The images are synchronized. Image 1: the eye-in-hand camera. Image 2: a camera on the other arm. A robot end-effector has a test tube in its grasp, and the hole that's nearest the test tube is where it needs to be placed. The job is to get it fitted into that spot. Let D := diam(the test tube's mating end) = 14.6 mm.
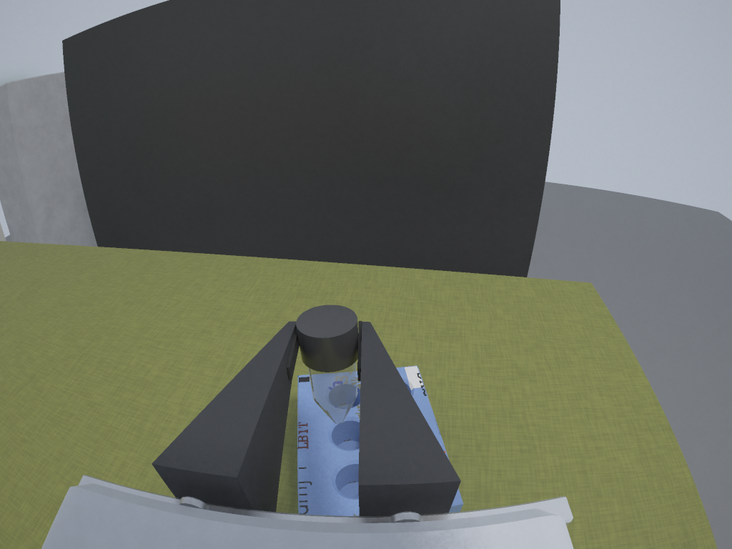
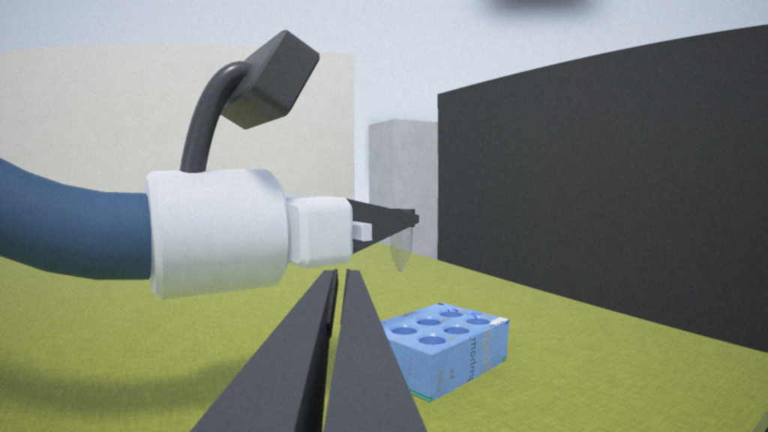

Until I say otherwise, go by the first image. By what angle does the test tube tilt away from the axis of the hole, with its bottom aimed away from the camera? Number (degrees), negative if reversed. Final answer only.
-4
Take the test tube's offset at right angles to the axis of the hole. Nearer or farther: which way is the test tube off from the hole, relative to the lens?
Farther
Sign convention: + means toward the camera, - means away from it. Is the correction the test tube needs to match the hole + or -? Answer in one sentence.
The correction is +.
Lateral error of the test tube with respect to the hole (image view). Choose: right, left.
Left
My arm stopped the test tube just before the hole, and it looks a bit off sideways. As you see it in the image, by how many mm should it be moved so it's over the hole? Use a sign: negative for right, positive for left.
-5 mm
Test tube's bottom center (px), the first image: [338, 420]
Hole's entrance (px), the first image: [356, 479]
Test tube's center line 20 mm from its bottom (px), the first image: [333, 377]
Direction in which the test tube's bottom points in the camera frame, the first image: [0.04, 0.90, 0.43]
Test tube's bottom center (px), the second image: [400, 270]
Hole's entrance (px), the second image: [404, 329]
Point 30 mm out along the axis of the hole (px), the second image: [404, 287]
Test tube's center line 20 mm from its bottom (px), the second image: [401, 241]
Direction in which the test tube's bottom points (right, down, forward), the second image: [-0.02, 1.00, 0.02]
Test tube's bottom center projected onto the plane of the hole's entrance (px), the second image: [400, 327]
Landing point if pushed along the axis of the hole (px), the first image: [343, 478]
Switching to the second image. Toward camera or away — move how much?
4 mm toward the camera.
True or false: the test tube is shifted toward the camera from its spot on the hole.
False
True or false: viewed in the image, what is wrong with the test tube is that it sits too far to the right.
False
